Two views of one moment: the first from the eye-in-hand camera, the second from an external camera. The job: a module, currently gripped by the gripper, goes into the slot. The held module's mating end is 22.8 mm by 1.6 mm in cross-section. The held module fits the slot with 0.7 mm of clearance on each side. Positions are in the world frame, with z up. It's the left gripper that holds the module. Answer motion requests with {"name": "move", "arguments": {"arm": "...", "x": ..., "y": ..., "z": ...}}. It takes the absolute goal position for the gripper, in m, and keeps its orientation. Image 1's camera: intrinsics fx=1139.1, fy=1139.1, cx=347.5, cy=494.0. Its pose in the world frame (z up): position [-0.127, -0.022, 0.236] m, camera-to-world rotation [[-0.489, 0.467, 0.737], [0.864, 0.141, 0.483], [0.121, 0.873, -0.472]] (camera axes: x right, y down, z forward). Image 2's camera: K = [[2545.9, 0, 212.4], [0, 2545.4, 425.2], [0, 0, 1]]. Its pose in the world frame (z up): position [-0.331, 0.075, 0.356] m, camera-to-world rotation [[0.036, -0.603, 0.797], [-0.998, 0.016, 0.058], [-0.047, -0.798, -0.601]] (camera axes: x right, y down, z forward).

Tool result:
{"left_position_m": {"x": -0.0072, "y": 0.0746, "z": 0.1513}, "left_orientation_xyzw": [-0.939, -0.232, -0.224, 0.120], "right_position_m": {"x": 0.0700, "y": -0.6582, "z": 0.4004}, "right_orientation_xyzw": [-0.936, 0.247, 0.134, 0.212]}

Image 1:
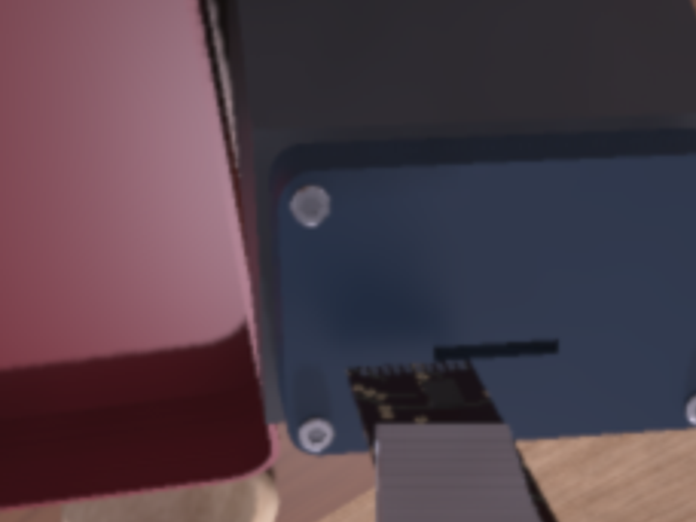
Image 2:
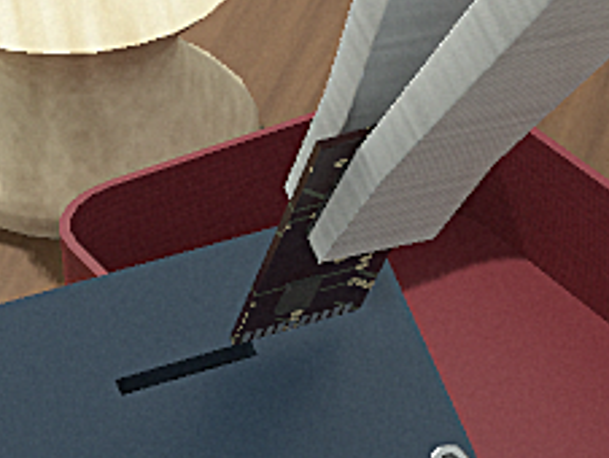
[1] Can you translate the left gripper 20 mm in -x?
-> {"name": "move", "arguments": {"arm": "left", "x": -0.0272, "y": 0.0746, "z": 0.1513}}

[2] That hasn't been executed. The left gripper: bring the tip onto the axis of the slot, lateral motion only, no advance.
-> {"name": "move", "arguments": {"arm": "left", "x": -0.0148, "y": 0.0909, "z": 0.1514}}
